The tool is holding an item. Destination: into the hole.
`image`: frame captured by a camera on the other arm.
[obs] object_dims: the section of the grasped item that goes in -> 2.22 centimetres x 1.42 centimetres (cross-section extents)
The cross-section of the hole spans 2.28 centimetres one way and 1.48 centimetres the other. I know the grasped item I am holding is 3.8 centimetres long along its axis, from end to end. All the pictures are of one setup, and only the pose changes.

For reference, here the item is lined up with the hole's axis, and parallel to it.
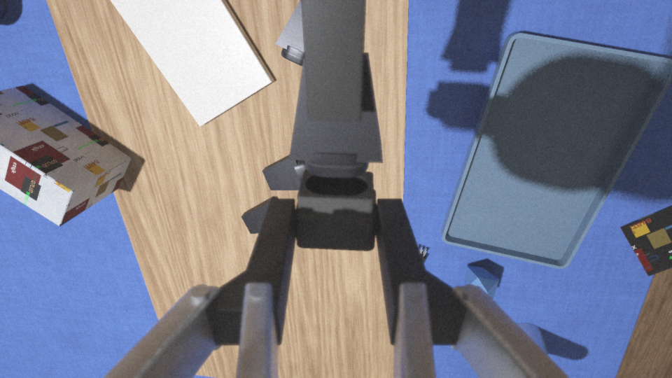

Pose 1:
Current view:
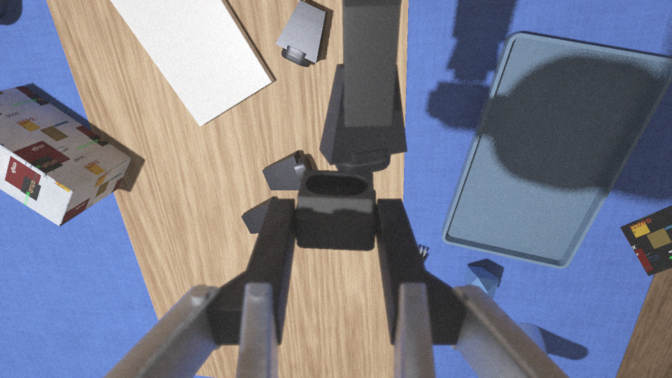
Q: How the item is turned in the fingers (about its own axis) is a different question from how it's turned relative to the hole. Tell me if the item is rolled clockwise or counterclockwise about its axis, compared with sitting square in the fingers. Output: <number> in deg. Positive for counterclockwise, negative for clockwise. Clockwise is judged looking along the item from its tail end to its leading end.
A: 20
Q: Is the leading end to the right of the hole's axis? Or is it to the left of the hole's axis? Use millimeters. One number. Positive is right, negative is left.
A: 9
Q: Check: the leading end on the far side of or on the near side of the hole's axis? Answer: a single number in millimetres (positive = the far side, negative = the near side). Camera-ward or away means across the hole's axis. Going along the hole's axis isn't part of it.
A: 13
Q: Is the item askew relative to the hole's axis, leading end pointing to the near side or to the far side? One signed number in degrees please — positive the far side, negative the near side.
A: -1
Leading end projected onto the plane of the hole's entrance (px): x=362, y=165

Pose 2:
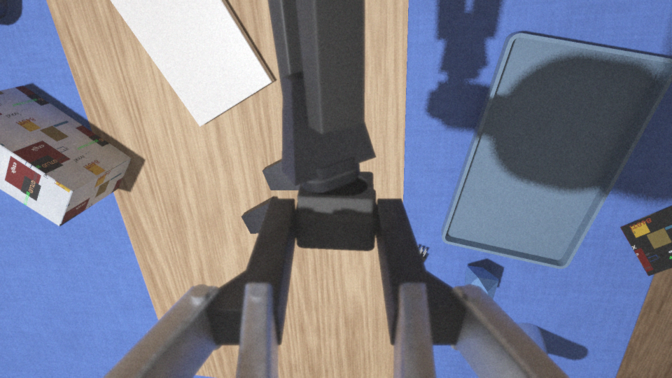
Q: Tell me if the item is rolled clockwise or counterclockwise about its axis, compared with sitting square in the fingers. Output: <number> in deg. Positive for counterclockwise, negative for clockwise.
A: -3
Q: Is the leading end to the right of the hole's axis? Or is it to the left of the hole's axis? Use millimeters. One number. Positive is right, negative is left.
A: -2
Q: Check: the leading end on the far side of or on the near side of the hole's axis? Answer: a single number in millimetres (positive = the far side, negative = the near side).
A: 0
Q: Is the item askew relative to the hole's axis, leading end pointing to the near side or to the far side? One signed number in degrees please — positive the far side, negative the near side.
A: -4
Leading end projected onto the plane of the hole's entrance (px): x=331, y=183

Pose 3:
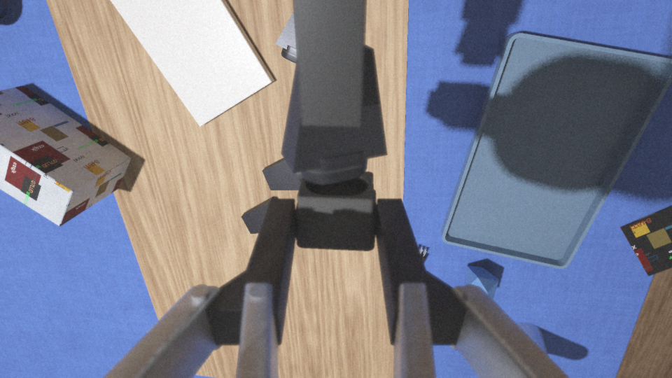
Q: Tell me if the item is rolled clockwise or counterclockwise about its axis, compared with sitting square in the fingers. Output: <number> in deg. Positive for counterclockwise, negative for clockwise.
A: 27
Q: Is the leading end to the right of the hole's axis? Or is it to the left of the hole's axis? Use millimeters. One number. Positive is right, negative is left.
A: -1
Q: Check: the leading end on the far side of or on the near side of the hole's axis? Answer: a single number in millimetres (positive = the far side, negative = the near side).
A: -10
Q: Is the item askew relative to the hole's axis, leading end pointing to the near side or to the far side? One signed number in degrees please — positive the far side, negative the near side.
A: -1
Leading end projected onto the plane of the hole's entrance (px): x=334, y=199

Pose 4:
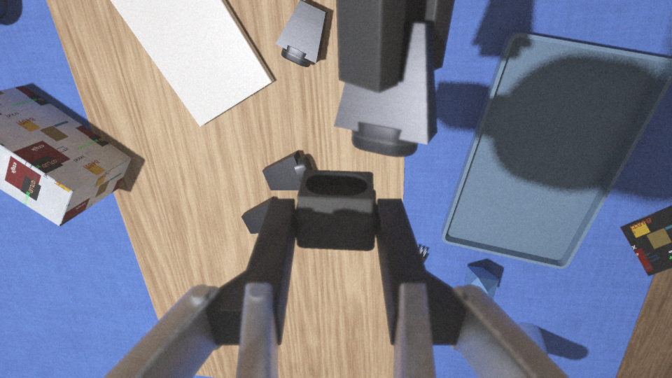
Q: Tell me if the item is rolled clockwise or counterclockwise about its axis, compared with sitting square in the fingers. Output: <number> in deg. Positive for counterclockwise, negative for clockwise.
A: 18
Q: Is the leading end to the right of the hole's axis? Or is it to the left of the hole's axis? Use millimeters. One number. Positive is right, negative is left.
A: 16
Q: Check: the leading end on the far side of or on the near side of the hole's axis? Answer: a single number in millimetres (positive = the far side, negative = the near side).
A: -1
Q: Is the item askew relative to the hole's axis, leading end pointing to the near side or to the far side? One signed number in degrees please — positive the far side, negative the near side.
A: -7
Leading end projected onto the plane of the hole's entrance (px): x=380, y=187

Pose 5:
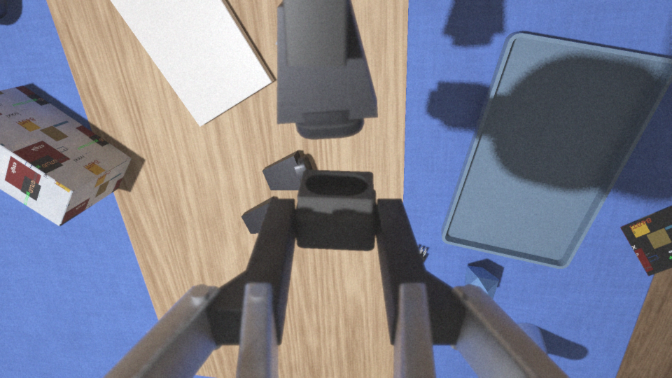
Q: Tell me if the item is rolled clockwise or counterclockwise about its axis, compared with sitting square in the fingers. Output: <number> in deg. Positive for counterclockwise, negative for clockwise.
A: -1
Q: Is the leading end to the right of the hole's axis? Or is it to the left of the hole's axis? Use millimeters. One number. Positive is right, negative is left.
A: -2
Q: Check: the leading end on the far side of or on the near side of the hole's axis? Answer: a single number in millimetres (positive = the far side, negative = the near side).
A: -1
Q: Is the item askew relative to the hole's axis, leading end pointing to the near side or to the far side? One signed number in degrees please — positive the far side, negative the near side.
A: 2
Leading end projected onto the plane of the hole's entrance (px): x=331, y=184

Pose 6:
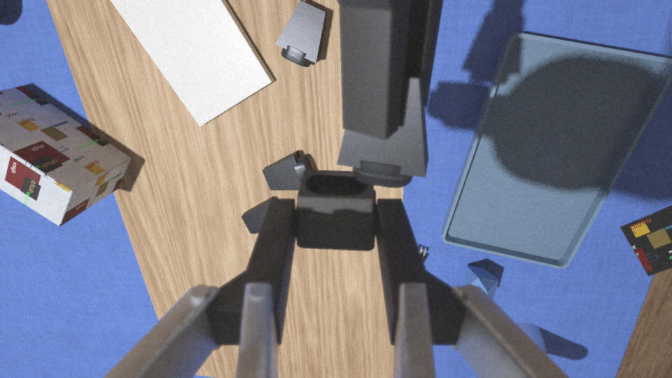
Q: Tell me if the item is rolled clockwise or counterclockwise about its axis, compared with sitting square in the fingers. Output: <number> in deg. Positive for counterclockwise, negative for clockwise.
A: 17
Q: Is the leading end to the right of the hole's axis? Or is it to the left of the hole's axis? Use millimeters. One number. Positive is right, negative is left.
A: 16
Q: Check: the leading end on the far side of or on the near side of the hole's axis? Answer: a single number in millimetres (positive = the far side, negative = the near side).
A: 5
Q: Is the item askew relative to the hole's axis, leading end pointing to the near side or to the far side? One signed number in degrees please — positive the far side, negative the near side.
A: 0
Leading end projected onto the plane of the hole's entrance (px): x=381, y=178

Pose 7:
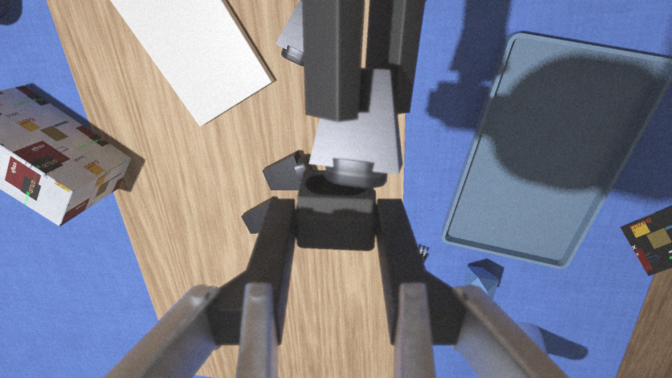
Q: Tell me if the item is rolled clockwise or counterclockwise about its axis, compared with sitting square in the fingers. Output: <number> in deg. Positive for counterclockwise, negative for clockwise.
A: 31
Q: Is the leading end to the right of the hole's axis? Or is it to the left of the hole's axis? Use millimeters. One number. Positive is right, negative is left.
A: 7
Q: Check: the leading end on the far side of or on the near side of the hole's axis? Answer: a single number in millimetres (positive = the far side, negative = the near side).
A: -1
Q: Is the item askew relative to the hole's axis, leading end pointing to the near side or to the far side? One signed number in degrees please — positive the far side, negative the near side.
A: -15
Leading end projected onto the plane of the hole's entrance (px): x=355, y=184
